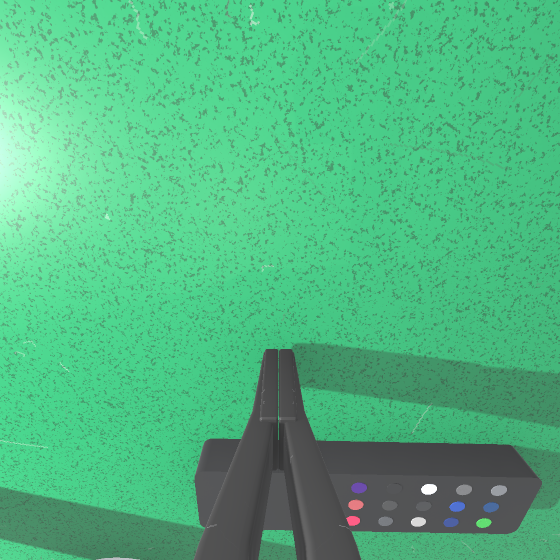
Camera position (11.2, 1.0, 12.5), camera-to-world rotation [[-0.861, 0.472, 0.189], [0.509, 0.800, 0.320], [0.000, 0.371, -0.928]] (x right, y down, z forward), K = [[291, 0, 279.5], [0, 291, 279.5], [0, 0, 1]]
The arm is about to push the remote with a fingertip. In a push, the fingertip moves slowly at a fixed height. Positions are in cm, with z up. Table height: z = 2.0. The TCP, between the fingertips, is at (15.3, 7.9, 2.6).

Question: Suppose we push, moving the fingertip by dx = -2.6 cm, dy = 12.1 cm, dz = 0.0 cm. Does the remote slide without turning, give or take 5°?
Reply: No

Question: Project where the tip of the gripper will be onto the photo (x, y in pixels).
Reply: (436, 509)

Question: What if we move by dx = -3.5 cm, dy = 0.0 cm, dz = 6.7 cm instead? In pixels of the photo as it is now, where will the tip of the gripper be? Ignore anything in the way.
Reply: (444, 536)

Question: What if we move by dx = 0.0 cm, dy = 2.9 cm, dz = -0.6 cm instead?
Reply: (310, 406)
